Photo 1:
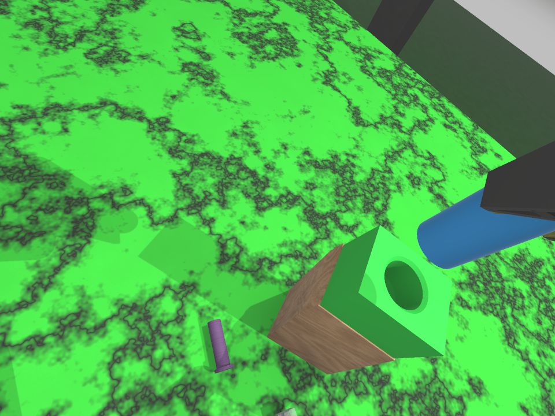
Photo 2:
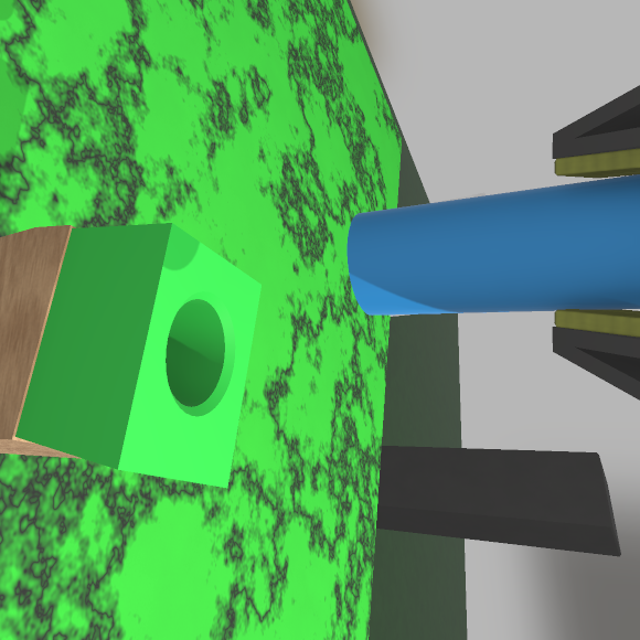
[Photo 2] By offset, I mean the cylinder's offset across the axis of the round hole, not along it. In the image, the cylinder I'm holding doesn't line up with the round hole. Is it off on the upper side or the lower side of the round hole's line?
upper
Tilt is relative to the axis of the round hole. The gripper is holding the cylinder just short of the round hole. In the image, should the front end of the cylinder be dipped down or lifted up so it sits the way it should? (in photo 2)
up
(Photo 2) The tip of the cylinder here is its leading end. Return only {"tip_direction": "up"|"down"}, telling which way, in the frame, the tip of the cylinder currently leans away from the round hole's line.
{"tip_direction": "down"}
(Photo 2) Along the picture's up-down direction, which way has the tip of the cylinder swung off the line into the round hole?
Downward
